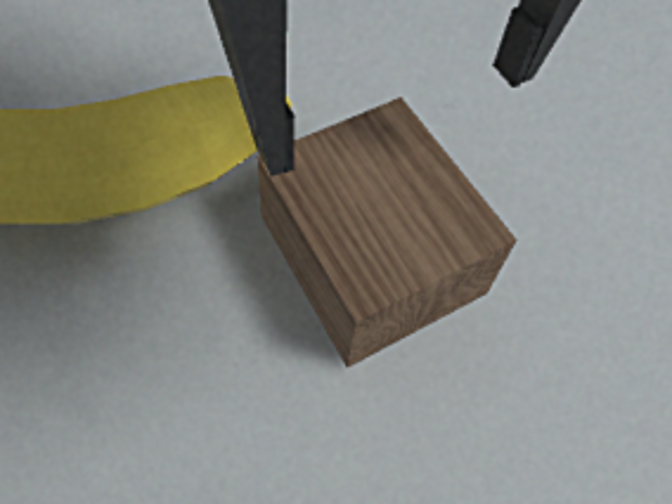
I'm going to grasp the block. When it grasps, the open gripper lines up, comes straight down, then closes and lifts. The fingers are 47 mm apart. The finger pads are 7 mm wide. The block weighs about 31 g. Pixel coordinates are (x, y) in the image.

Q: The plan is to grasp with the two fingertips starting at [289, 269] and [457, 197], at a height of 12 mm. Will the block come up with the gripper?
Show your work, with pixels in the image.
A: Way in: clear.
The fingers overlap it by 16 mm from their tips.
Width at the pads: 39 mm
Once gripped, the pads press on it head-on.
Weight: about 31 g
Center of mass: [375, 226], 1 mm horizontally from the middle of where it's gripped
The pads can hold that.
Answer: Yes
